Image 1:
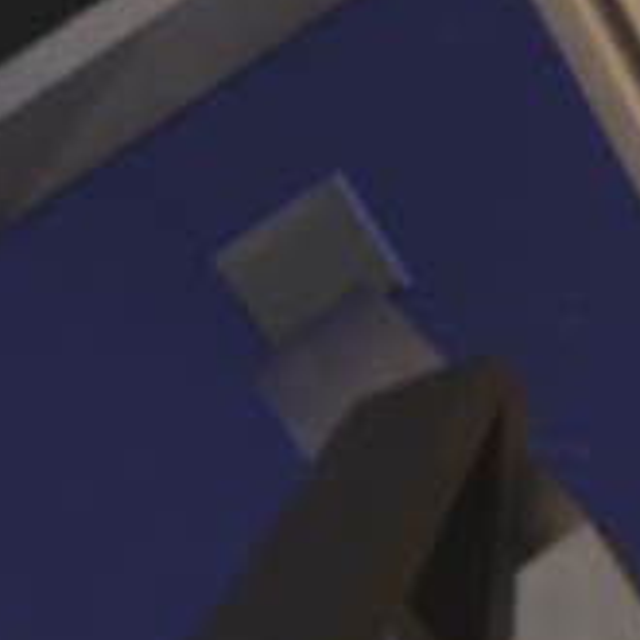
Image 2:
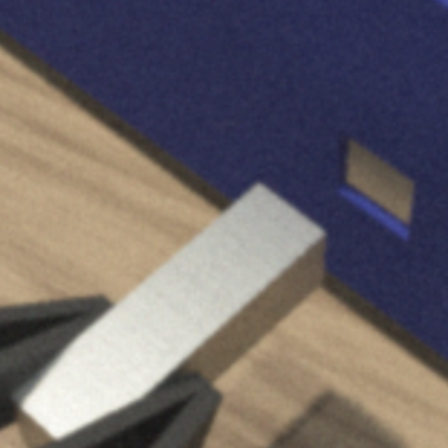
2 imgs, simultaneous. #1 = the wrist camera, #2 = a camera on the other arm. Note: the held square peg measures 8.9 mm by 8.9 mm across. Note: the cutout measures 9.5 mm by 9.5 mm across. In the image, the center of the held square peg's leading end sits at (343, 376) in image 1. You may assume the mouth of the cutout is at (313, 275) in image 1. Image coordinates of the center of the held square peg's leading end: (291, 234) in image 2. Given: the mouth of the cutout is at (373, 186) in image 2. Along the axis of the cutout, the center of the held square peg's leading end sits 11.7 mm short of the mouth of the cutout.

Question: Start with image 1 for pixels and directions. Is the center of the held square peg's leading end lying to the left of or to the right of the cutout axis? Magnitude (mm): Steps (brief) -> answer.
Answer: Leading end at (343, 376), cutout at (313, 275)
Gap along the axis ≈ 11.7 mm
Pushed straight in, it lands at (291, 311)
Its miss has a component of 24.4 px left
Scale that way ≈ 15.16 px/mm
Offset = 24.4 / 15.16 = 1.6 mm
Answer: Left, 1.6 mm
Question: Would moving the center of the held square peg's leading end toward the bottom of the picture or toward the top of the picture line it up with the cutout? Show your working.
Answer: Leading end at (343, 376), cutout at (313, 275)
Gap along the axis ≈ 11.7 mm
Pushed straight in, it lands at (291, 311)
Its miss has a component of 32.8 px toward the bottom of the picture
Scale that way ≈ 14.52 px/mm
Offset = 32.8 / 14.52 = 2.3 mm
Answer: Up
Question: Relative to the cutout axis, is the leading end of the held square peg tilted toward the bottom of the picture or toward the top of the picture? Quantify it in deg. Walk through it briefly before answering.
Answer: Leading end at (343, 376)
30 mm back along its center line: (525, 606)
If it were straight, that would be at (522, 597)
The difference has a component of 9.1 px toward the bottom of the picture
At about 18.18 px/mm, that's 9.1 / 18.18 = 0.5 mm
Its back end leans asin(0.5 / 30) = 1° that way, so its leading end points toward the top of the picture
Answer: Up, 1°
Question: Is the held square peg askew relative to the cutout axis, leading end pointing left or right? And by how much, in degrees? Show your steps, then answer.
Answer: Leading end at (343, 376)
30 mm back along its center line: (525, 606)
If it were straight, that would be at (522, 597)
The difference has a component of 2.5 px right
At about 19.59 px/mm, that's 2.5 / 19.59 = 0.1 mm
Its back end leans asin(0.1 / 30) = 0° that way
Answer: 0°
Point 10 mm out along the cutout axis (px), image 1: (358, 327)
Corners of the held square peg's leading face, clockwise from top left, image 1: (242, 364), (367, 277), (439, 386), (319, 472)
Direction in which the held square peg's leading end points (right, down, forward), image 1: [-0.42, -0.36, 0.84]
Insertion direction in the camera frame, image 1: [-0.41, -0.35, 0.84]
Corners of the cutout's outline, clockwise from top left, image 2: (341, 134), (412, 183), (405, 237), (338, 189)
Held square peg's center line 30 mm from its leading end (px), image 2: (77, 423)
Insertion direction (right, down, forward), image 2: [0.69, -0.63, 0.36]
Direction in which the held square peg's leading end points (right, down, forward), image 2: [0.70, -0.62, 0.36]
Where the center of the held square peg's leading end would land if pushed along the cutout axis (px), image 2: (366, 165)
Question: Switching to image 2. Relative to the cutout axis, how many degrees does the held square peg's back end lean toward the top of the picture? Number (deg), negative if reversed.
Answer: 1
